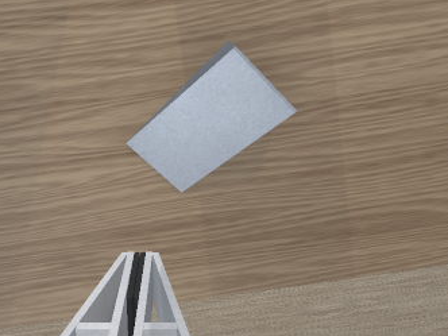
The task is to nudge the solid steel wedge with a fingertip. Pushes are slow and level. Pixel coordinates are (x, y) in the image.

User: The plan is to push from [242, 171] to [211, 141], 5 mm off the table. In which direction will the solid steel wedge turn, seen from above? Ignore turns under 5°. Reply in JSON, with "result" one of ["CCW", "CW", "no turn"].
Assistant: {"result": "CW"}
